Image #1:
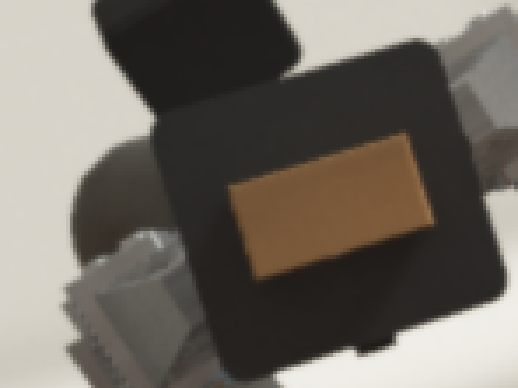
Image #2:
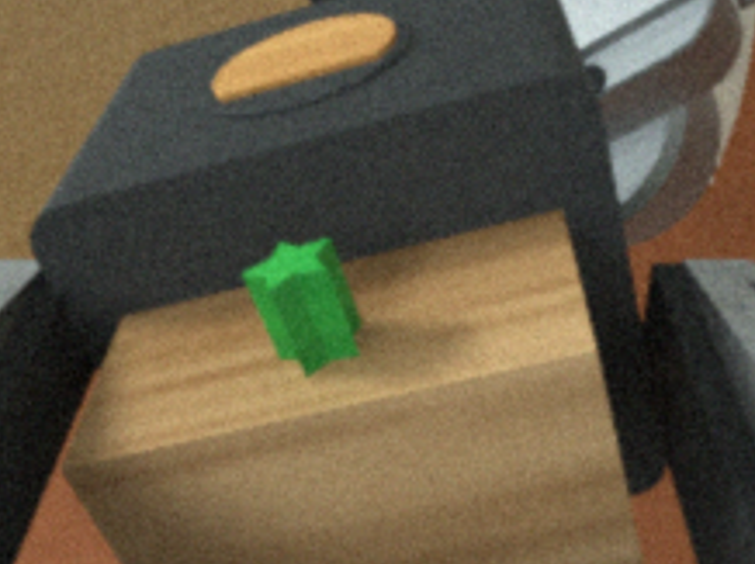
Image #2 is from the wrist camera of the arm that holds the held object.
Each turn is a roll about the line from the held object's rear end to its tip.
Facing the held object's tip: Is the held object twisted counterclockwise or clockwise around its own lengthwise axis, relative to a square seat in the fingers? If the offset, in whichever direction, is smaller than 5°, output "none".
Clockwise

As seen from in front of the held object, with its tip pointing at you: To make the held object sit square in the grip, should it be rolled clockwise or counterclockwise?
Counterclockwise

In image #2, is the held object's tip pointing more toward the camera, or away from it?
Away
